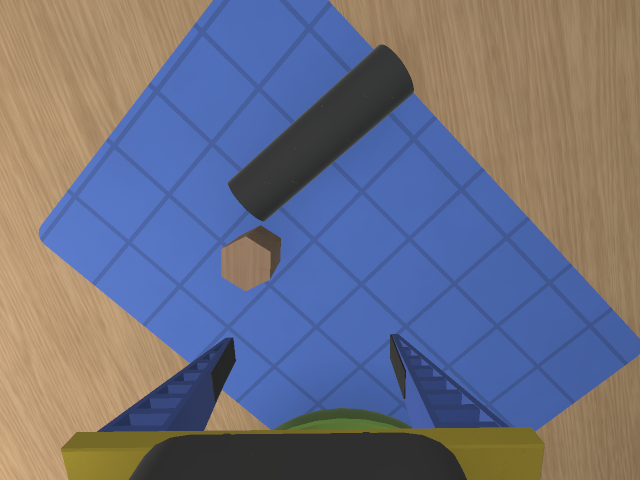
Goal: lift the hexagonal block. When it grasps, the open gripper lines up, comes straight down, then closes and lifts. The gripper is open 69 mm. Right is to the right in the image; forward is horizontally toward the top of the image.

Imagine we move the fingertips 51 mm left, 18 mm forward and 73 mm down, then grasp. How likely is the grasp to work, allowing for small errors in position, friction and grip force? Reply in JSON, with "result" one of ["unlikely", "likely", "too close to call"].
{"result": "likely"}

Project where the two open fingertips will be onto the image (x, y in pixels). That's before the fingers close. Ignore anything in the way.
(190, 263) and (293, 260)
